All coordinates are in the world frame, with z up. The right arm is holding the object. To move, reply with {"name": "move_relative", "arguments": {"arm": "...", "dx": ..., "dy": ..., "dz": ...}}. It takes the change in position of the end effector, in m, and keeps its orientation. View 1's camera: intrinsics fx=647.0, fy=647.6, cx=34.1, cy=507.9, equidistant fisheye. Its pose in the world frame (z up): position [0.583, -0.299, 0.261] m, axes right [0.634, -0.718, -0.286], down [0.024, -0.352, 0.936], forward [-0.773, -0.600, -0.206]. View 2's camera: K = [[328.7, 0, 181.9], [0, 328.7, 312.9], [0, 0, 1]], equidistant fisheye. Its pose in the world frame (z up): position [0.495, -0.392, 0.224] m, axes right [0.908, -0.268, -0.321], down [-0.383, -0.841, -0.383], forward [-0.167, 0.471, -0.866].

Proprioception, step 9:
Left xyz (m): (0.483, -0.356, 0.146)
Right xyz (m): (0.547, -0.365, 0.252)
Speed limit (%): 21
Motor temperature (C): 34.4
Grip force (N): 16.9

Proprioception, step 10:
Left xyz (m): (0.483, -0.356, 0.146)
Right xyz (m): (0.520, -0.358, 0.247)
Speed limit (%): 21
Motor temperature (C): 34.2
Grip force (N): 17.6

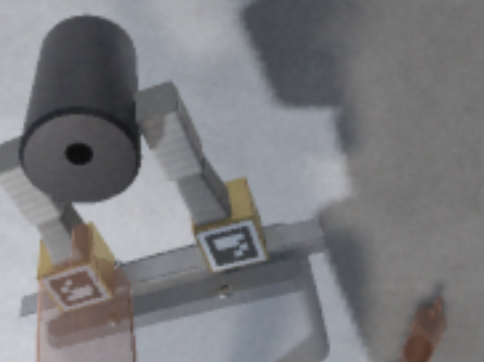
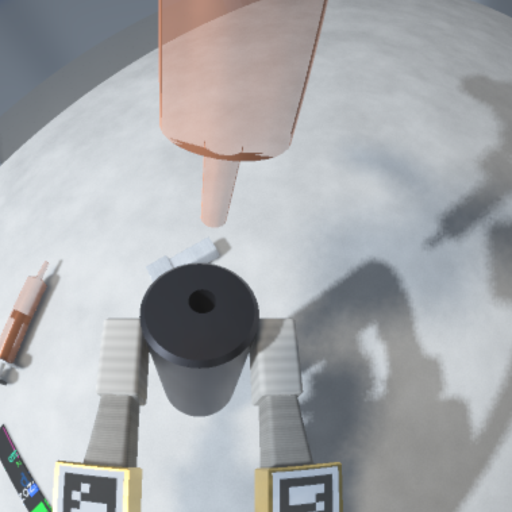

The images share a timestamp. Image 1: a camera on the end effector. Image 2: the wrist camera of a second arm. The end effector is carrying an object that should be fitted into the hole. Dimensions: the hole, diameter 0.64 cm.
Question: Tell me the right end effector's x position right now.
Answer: 0.520 m
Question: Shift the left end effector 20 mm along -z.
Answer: {"name": "move_relative", "arguments": {"arm": "left", "dx": 0.000, "dy": 0.000, "dz": -0.020}}
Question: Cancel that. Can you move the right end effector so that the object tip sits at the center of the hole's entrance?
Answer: {"name": "move_relative", "arguments": {"arm": "right", "dx": -0.009, "dy": 0.002, "dz": -0.026}}
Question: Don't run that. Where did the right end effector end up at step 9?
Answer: (0.547, -0.365, 0.252)
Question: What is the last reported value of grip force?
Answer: 17.6 N
